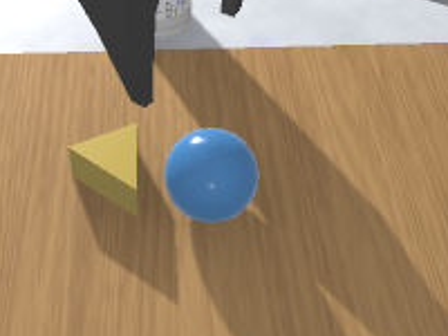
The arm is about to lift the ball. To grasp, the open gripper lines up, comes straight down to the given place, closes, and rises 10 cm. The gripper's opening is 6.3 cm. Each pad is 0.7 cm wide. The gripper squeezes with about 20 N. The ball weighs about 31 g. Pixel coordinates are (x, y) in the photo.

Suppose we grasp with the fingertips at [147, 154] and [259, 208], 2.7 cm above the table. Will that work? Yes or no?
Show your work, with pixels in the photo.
Way in: clear.
The fingers overlap it by 1.8 cm from their tips.
Width at the pads: 4.3 cm
Once gripped, the pads press on it about 15° from head-on.
Weight: about 31 g
Center of mass: [211, 174], 0.9 cm horizontally from the middle of where it's gripped
The pads can hold that.
Answer: Yes
